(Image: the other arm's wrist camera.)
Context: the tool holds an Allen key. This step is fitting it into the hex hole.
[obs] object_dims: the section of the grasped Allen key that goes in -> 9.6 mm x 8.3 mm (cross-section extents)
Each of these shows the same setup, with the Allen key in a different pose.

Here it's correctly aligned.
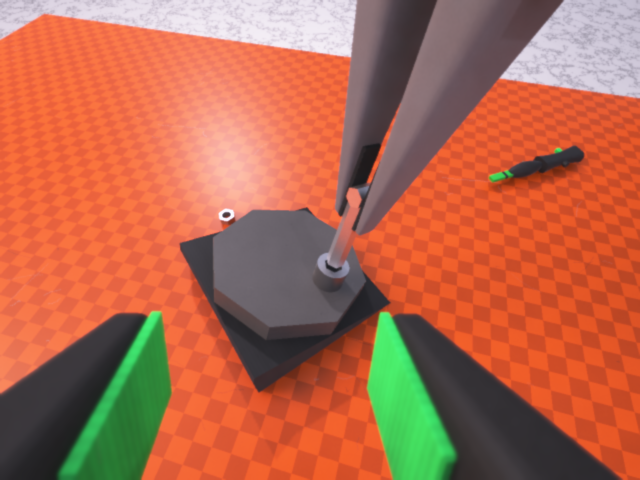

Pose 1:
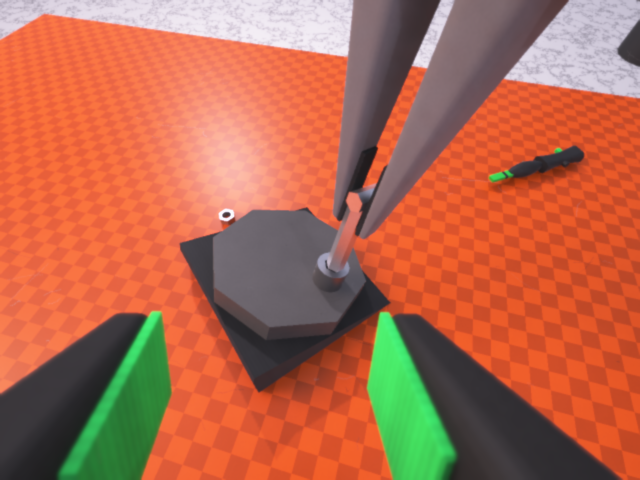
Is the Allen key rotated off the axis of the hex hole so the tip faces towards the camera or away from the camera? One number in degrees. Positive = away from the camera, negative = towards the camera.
0
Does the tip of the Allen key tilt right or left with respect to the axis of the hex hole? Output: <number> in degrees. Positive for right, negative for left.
0
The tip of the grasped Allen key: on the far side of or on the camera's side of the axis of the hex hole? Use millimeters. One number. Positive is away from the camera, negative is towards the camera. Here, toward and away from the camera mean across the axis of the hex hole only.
-2
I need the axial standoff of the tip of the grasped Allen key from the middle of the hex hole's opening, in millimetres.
2

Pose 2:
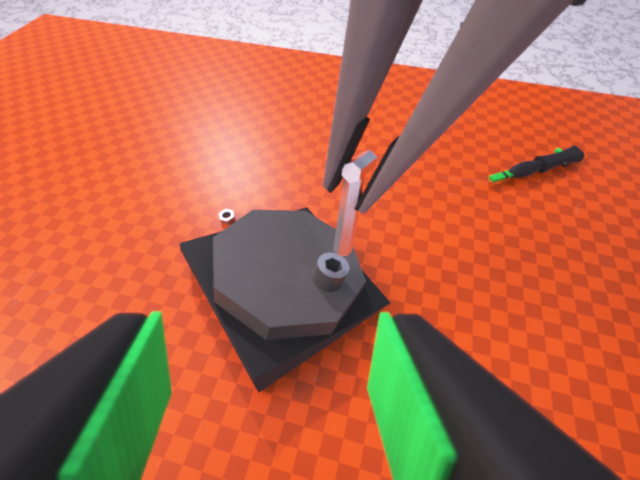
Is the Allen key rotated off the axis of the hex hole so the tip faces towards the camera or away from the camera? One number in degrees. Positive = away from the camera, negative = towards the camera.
-8
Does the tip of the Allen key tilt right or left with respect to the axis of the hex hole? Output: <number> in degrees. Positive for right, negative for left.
+11
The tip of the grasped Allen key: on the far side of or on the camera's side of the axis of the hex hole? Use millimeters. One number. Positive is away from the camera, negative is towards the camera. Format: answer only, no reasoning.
+2
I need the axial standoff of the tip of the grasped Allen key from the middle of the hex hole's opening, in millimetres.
9

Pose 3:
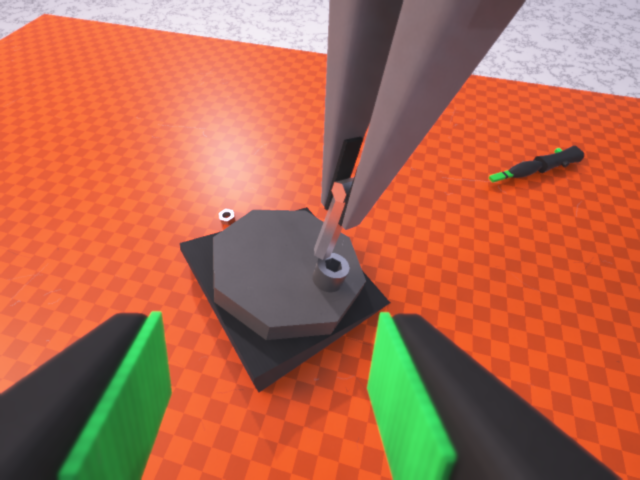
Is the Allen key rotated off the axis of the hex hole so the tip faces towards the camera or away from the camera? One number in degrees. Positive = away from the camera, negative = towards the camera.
+3
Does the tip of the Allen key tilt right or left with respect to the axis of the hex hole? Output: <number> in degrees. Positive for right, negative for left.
-2
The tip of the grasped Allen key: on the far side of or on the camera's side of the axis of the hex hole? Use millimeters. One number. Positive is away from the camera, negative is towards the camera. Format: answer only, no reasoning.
+2
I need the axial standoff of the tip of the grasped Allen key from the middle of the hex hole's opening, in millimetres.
3

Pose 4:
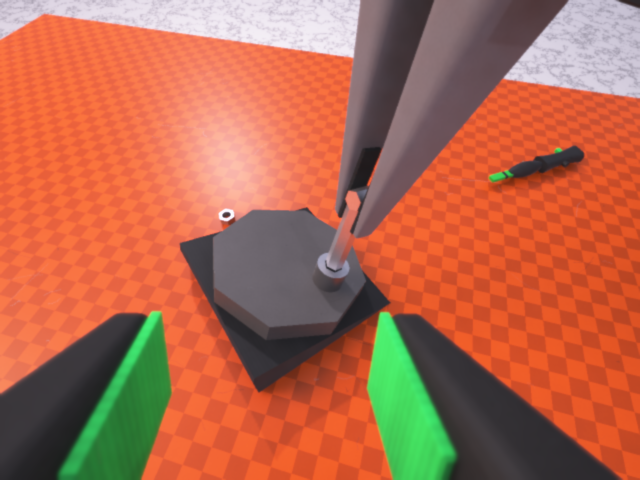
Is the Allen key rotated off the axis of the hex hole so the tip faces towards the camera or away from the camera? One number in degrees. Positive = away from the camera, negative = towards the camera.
0
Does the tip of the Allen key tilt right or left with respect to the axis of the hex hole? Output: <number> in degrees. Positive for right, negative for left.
0
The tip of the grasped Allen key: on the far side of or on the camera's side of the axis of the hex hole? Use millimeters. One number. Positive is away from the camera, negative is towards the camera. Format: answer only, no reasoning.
0
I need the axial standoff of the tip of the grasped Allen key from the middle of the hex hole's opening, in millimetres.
1

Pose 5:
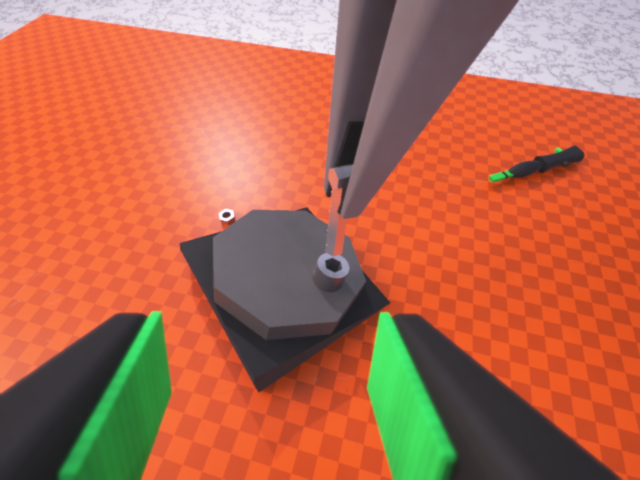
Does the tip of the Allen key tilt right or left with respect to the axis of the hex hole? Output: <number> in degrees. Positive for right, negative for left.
+10
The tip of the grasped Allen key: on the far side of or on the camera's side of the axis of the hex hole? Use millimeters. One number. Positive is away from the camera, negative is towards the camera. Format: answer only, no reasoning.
+1
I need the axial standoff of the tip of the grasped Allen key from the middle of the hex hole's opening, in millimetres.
9

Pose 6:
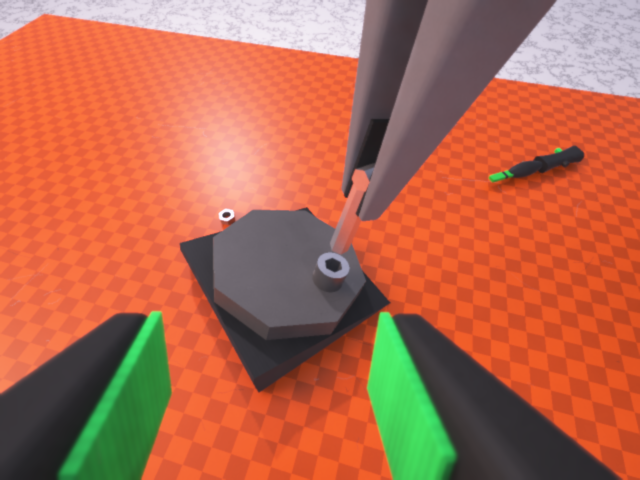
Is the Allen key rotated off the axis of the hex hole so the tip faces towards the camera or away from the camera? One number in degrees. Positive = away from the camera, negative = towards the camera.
+3
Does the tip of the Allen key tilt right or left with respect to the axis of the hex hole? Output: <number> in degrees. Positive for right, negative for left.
-1
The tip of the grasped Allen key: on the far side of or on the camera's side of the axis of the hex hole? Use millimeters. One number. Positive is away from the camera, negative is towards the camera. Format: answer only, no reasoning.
-1
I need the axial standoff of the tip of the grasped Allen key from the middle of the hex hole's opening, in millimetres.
14
